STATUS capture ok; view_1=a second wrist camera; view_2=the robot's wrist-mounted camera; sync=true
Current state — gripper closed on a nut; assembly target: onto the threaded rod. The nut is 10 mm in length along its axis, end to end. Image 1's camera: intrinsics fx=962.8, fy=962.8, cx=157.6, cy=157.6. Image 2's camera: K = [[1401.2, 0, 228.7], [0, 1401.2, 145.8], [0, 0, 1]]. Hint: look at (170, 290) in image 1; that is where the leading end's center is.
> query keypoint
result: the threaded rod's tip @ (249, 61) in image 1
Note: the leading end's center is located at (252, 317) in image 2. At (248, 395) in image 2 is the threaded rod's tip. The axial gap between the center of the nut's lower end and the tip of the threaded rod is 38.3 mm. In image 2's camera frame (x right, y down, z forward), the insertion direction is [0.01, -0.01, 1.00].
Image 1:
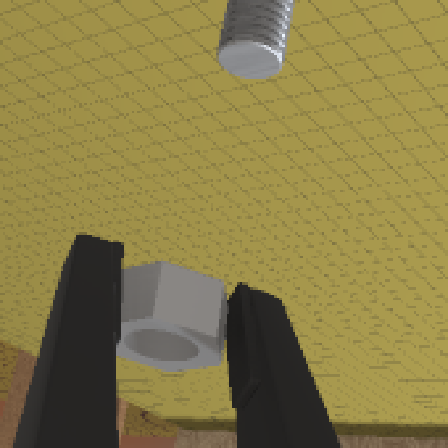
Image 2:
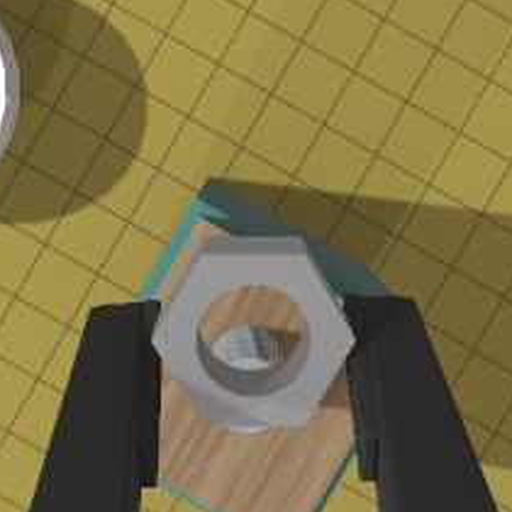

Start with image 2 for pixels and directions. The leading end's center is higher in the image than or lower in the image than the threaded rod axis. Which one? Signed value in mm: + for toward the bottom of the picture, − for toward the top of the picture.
-16.5
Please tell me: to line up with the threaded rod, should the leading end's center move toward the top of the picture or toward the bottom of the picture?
Down
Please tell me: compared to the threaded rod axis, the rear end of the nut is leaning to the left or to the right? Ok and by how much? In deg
0 degrees
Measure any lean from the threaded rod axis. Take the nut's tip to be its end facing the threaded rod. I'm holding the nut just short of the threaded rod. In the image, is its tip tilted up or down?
Up
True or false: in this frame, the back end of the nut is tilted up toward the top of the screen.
False
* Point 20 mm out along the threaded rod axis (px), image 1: (230, 162)
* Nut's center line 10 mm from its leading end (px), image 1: (161, 344)
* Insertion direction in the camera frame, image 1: [0.20, -0.87, 0.45]
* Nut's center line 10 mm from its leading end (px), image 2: (253, 340)
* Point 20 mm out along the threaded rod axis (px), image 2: (249, 425)
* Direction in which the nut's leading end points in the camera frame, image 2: [0.00, -0.13, 0.99]
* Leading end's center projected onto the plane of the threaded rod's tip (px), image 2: (249, 280)
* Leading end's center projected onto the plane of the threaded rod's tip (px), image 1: (209, 100)
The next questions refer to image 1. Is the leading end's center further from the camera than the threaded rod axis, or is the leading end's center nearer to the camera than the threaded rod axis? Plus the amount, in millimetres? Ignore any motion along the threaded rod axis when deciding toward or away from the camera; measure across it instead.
Further, 15.5 mm
